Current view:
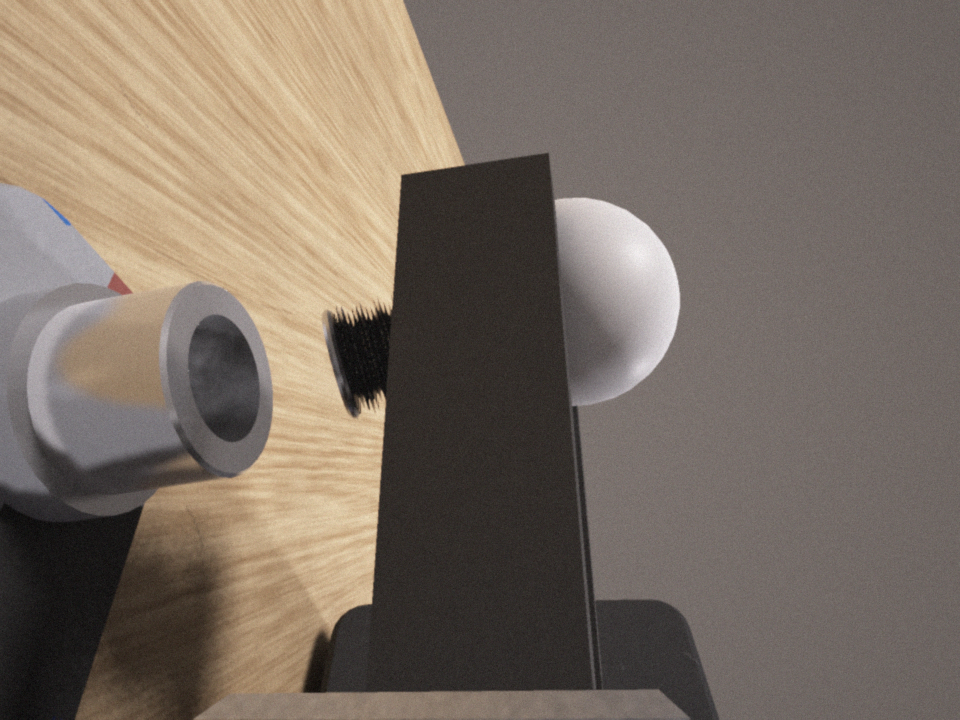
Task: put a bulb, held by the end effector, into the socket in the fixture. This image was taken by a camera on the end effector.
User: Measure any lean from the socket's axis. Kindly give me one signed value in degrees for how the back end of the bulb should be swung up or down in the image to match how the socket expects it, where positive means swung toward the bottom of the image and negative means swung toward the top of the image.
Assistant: +5°
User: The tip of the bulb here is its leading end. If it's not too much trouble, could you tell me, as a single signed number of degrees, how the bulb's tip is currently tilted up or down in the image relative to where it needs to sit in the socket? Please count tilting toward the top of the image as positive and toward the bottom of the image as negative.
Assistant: -5°
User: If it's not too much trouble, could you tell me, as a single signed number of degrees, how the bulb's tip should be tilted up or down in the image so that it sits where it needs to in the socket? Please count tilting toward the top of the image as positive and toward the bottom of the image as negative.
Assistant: +5°
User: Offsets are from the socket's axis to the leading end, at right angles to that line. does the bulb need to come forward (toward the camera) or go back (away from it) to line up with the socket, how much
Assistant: forward, 2.9 mm
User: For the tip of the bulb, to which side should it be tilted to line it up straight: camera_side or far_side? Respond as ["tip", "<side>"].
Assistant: ["tip", "far_side"]
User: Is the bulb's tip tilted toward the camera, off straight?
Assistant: Yes.
